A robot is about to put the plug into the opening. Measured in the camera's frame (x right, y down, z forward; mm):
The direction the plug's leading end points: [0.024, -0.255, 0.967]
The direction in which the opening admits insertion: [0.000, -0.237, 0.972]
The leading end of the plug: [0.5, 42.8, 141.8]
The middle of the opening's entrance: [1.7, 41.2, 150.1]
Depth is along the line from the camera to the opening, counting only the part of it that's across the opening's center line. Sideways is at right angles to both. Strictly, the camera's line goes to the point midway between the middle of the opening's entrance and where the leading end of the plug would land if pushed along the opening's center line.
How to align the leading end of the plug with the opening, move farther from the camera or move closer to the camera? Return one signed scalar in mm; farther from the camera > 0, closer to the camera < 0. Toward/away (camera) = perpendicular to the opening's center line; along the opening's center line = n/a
0.5

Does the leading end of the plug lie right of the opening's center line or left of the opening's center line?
left

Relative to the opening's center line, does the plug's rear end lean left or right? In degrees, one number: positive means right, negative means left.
-1

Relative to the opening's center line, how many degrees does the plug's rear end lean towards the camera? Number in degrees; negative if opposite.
-1
